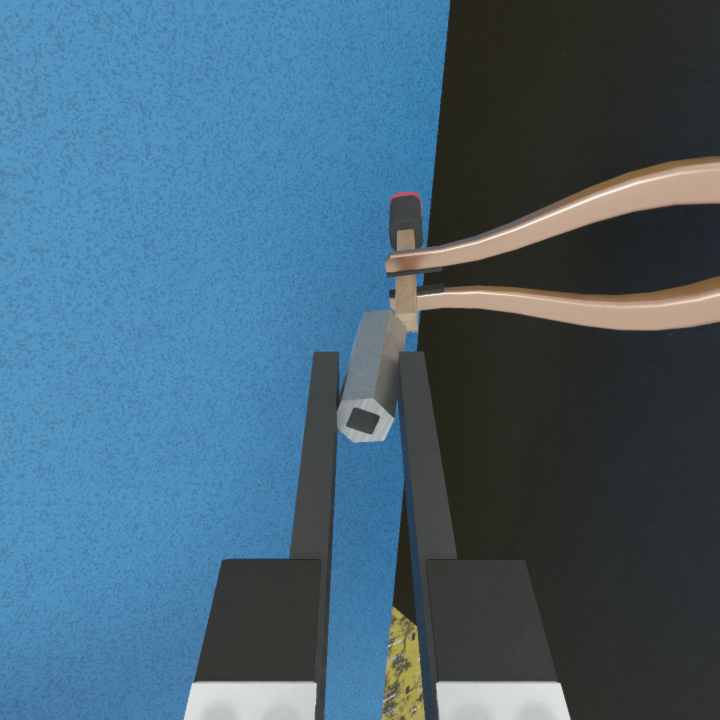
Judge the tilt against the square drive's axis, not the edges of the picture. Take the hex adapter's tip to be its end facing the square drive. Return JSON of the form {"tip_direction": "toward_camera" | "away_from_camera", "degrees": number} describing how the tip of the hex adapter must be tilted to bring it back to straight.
{"tip_direction": "away_from_camera", "degrees": 2}
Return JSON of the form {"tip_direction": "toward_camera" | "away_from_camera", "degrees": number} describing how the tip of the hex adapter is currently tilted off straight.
{"tip_direction": "toward_camera", "degrees": 2}
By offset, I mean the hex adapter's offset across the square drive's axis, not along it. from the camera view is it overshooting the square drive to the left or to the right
to the left
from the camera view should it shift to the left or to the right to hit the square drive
to the right
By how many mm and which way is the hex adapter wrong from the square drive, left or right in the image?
7.2 mm left
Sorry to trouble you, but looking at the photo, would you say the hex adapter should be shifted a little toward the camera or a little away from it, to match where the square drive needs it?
toward
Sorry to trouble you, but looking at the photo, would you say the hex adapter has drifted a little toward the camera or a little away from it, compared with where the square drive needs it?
away
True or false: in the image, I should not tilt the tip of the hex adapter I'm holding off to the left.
False
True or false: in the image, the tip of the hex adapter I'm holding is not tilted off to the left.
True
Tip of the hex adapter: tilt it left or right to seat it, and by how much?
Left by 4°
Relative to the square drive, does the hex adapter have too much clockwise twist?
Yes.
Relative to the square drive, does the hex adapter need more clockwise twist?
No.
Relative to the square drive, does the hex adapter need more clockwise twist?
No.
